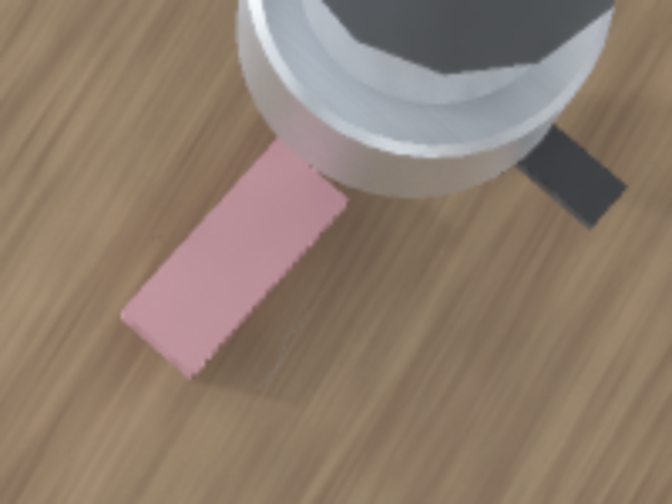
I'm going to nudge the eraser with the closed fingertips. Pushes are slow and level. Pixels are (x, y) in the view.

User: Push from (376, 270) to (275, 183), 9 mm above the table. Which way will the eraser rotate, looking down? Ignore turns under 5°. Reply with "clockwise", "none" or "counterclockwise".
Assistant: counterclockwise
